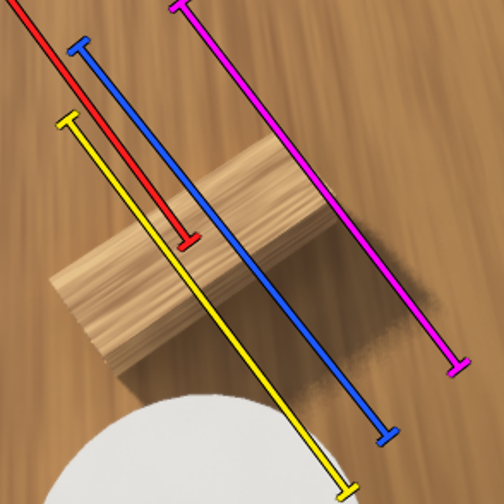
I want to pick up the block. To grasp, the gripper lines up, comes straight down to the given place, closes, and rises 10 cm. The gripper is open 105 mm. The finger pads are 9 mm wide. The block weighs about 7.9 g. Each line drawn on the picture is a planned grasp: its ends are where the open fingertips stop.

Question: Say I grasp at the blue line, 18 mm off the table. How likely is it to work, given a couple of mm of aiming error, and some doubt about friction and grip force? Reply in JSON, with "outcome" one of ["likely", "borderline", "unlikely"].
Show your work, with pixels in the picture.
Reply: Open fingertips: [78, 46] and [387, 436]
Way in: clear.
Between the pads: nothing. They close 6 mm short of it.
Answer: {"outcome": "unlikely"}
